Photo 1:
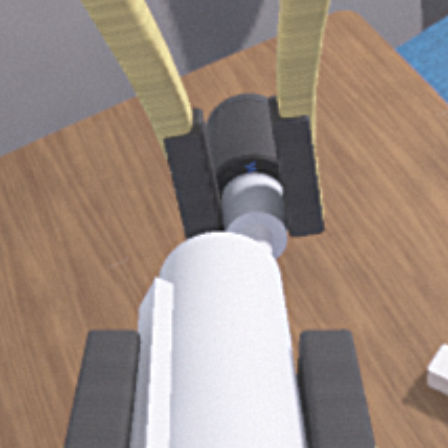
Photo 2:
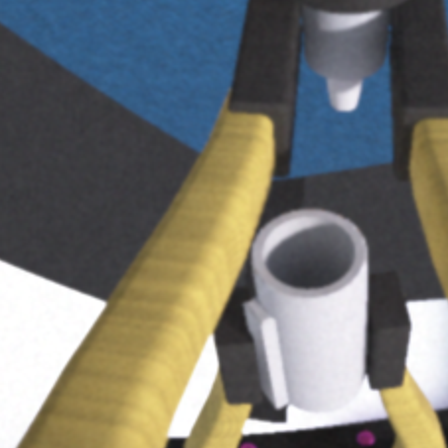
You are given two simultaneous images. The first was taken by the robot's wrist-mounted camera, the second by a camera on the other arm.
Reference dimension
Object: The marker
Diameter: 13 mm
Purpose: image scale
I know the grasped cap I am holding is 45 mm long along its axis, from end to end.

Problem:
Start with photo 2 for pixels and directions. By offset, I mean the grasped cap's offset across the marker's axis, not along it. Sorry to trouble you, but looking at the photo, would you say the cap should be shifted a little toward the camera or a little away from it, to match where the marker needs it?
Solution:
away
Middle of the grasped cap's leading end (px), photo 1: (219, 283)
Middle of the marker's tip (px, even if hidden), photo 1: (258, 267)
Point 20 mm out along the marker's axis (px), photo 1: (263, 337)
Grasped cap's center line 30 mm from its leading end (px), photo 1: (227, 422)
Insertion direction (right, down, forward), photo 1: [0.00, -0.46, 0.89]
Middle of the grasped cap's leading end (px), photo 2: (309, 252)
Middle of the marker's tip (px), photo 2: (343, 101)
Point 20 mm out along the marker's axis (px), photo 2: (341, 186)
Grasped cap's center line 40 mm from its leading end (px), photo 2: (317, 364)
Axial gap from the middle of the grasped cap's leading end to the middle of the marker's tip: 22 mm
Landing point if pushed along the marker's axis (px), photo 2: (307, 162)
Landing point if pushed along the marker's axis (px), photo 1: (219, 211)
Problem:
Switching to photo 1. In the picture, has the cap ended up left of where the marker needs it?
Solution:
Yes
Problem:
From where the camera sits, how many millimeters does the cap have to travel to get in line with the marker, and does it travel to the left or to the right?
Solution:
6 mm, to the right
